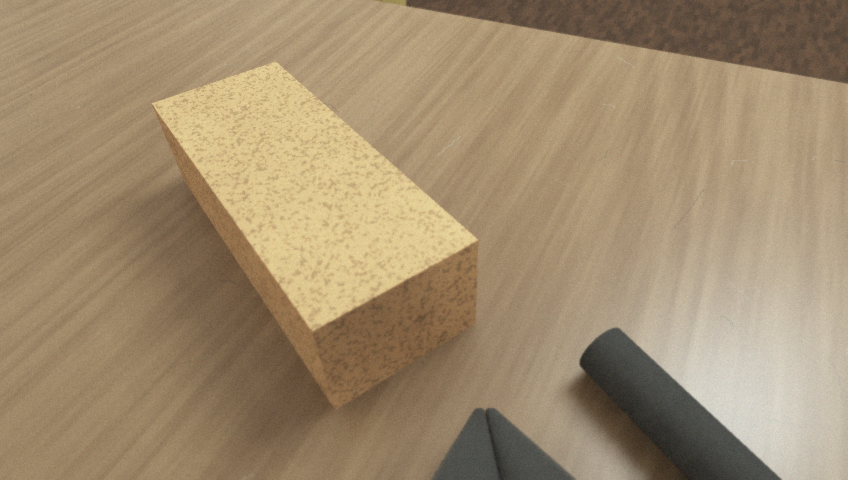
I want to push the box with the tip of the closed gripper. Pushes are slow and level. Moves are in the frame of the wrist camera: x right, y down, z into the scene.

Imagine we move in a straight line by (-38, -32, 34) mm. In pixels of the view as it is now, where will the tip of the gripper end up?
(358, 301)

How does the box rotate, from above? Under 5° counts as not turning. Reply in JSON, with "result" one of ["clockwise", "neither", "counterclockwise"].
{"result": "neither"}
